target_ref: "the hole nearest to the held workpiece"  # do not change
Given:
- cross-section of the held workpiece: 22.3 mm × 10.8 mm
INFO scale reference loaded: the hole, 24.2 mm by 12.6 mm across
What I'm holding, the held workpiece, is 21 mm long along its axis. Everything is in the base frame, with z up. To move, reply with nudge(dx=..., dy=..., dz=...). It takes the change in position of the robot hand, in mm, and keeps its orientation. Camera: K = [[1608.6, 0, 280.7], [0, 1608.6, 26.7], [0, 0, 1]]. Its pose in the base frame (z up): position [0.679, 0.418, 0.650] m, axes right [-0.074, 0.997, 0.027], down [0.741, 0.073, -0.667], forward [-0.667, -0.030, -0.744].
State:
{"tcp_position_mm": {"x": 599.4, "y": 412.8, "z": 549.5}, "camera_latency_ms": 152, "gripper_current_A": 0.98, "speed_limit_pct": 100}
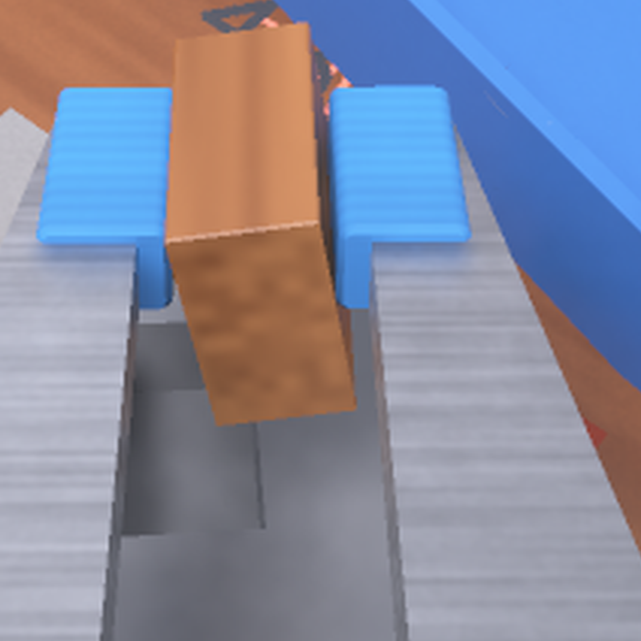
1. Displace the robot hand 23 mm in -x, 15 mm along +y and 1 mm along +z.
nudge(dx=-23.0, dy=15.0, dz=1.0)
